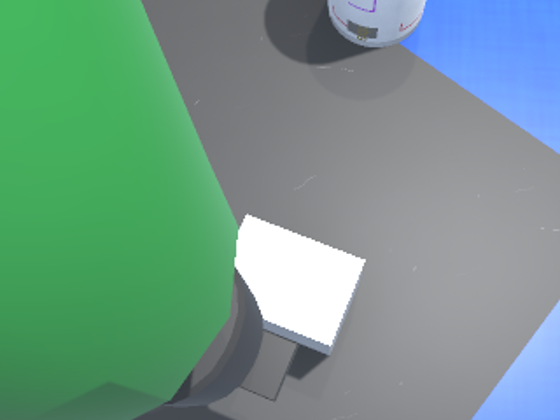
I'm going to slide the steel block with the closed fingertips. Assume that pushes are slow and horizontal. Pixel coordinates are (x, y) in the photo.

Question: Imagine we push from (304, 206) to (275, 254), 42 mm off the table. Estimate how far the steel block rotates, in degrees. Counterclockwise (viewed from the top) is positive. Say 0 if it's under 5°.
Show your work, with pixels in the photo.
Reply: In the photo, it goes mostly down.
The center of mass is at (290, 289). Projected to the push's height, it's at (288, 282).
The push's line passes left of the center of mass.
Pushing down, left of the center of mass, turns it counterclockwise.
Answer: 10
